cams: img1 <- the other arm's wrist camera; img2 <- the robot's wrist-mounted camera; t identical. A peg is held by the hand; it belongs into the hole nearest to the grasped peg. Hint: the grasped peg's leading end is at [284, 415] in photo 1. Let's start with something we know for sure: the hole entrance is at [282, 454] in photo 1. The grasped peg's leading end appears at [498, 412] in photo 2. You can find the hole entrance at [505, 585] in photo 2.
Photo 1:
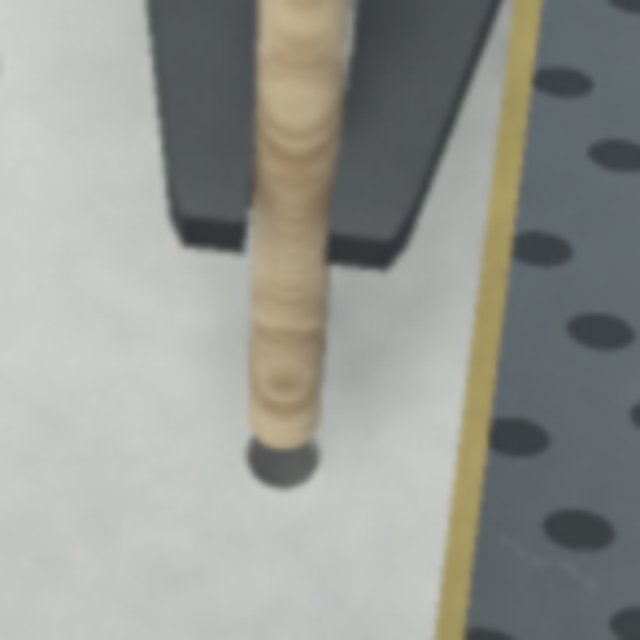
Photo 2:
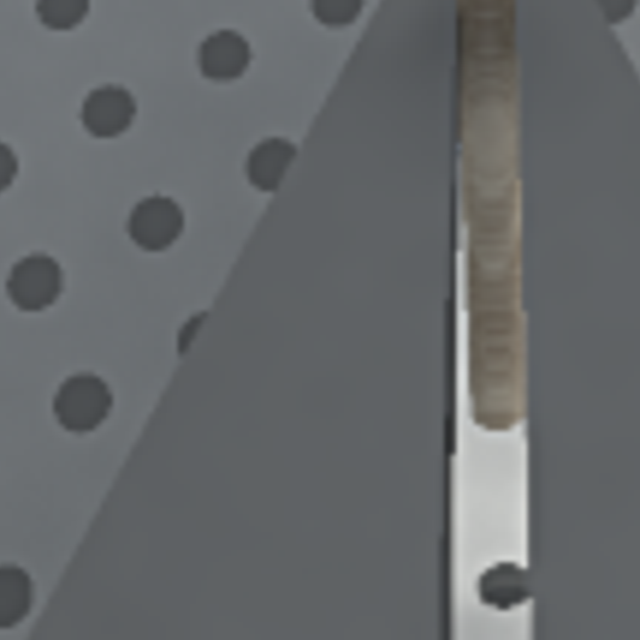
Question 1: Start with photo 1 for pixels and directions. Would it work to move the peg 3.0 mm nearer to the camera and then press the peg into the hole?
No. That move goes the wrong way. Move the peg 3.0 mm further from the camera. Then push it straight in.
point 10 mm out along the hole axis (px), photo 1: [288, 394]
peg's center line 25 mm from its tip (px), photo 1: [292, 240]
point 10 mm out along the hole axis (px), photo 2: [500, 486]
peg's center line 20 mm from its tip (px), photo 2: [492, 197]
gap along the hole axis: 14.3 mm
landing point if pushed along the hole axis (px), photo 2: [505, 555]
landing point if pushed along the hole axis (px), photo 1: [276, 501]
